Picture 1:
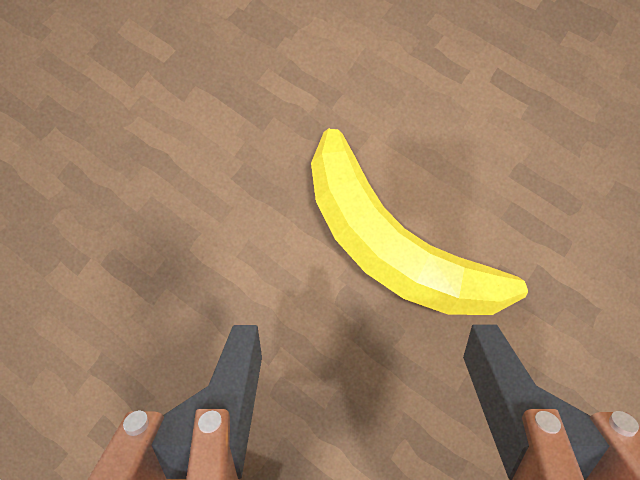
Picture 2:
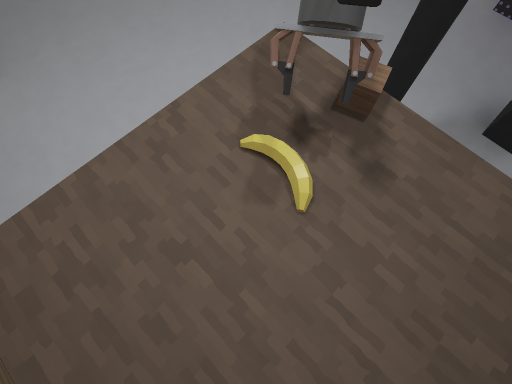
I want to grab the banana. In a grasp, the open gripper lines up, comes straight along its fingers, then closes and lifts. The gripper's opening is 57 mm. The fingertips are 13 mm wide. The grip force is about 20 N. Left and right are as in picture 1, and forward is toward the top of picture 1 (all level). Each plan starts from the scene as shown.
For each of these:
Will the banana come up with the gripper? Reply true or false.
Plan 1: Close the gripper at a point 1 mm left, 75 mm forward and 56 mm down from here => false
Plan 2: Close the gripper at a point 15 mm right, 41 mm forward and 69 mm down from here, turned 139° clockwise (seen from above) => true
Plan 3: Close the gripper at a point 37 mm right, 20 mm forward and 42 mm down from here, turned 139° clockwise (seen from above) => false
